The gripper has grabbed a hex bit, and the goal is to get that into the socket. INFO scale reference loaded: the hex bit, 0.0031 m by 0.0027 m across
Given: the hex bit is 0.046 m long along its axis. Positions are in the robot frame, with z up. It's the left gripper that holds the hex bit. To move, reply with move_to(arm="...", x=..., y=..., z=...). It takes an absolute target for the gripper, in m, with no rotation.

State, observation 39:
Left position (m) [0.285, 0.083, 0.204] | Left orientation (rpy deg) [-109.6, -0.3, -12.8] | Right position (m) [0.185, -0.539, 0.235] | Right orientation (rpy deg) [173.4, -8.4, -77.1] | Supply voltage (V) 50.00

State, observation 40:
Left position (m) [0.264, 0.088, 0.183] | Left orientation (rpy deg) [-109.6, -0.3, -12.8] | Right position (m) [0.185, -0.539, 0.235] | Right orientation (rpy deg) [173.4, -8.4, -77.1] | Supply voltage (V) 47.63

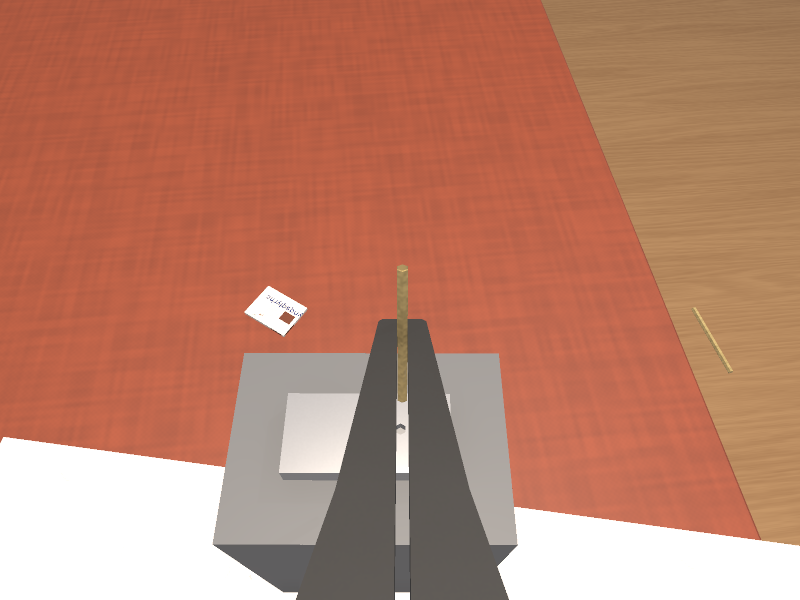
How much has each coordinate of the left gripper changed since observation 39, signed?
[-0.021, 0.005, -0.021]
